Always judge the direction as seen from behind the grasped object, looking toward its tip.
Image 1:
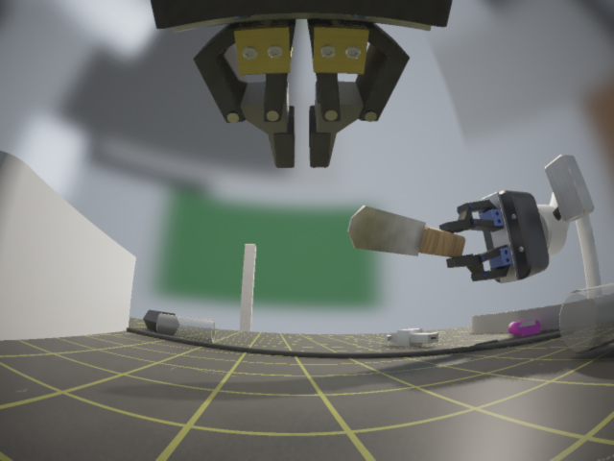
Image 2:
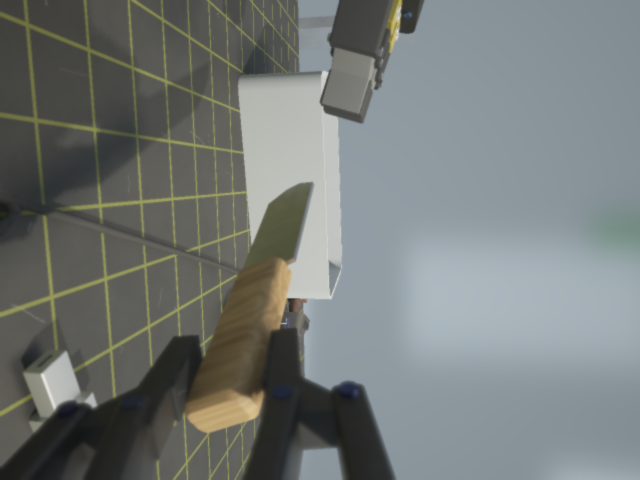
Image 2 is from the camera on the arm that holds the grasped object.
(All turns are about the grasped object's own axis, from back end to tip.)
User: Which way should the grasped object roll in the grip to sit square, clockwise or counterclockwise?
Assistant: Clockwise
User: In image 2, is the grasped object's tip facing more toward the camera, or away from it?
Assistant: Away
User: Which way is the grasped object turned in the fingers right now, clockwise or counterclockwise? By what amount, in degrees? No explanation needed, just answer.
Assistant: 27° counterclockwise
